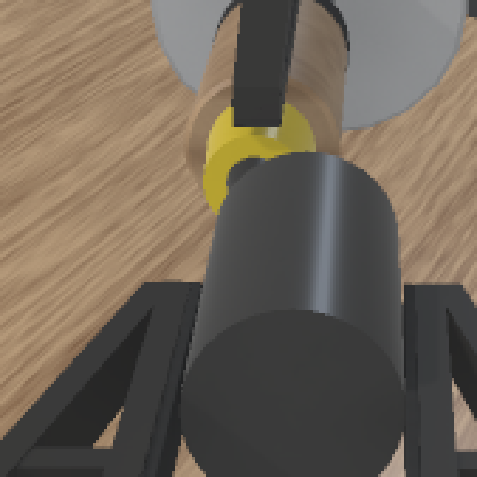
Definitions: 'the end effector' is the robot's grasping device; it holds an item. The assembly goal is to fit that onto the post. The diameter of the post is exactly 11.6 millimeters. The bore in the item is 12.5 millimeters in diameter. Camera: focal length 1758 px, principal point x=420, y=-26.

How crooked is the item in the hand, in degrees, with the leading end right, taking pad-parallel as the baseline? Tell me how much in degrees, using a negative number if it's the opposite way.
-1

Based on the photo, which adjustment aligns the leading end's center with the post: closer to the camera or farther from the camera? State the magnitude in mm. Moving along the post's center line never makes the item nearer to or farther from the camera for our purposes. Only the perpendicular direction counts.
8.8 mm farther

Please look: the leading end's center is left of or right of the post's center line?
Right

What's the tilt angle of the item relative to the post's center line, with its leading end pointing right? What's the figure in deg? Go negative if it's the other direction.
-1

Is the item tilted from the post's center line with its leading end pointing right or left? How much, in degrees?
1° left
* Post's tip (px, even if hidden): x=249, y=209
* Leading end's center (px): x=306, y=236
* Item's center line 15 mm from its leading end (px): x=300, y=319
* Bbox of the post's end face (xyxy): [231, 193, 267, 226]
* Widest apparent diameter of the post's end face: 36 px
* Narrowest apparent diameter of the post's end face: 33 px
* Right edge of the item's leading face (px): x=397, y=249
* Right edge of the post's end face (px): x=267, y=212
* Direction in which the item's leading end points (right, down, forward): [-0.03, -0.27, 0.96]
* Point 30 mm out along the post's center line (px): x=221, y=352
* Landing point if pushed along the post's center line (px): x=318, y=134
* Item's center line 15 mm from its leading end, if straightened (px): x=297, y=316
